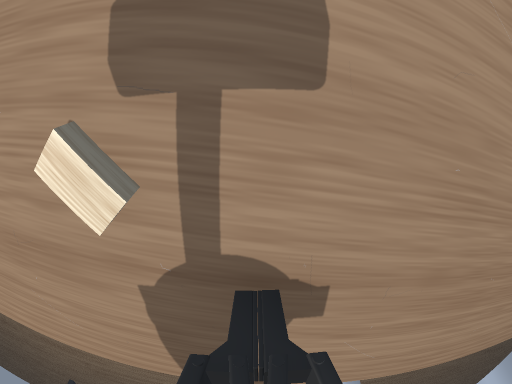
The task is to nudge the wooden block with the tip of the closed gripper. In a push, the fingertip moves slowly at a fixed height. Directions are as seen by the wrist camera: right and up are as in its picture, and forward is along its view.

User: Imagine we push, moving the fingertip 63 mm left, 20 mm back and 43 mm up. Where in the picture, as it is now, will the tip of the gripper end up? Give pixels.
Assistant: [107, 214]

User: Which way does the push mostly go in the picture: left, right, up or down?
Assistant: left

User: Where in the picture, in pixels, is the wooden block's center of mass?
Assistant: [84, 178]

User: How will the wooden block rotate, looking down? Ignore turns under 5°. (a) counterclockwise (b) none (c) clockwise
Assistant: c
